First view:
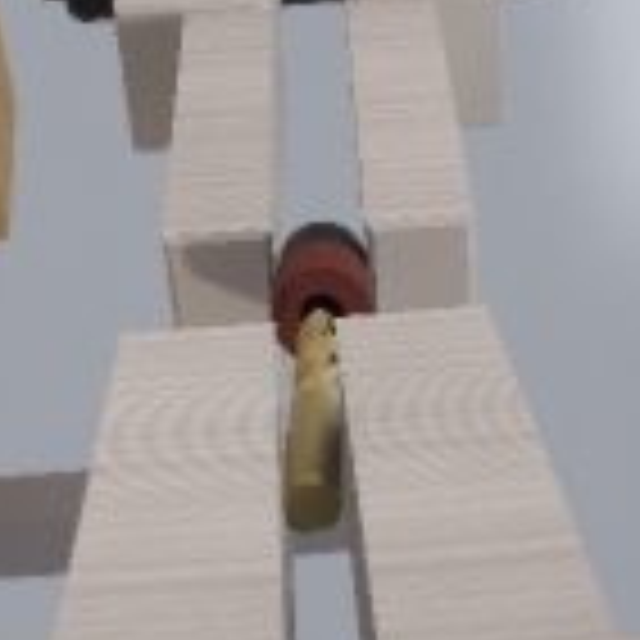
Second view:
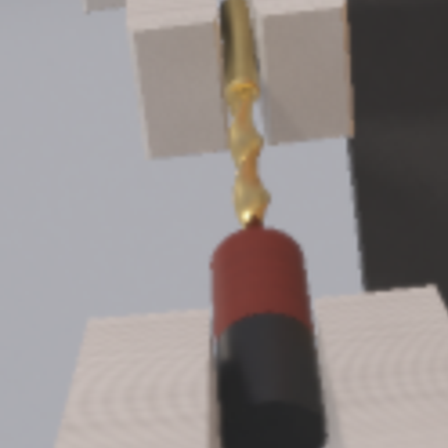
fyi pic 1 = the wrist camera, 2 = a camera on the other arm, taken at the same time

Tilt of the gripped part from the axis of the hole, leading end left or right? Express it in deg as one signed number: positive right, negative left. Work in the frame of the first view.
0
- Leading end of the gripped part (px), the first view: (320, 331)
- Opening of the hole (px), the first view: (321, 316)
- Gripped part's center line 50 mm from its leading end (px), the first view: (312, 478)
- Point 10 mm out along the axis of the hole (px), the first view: (321, 338)
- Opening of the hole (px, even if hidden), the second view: (257, 264)
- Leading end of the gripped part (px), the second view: (255, 230)
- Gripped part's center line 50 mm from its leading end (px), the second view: (236, 29)
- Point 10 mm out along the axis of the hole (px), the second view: (252, 213)
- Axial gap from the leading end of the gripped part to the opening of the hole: 6.5 mm
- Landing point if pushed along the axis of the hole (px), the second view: (258, 264)
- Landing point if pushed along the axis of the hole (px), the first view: (320, 317)
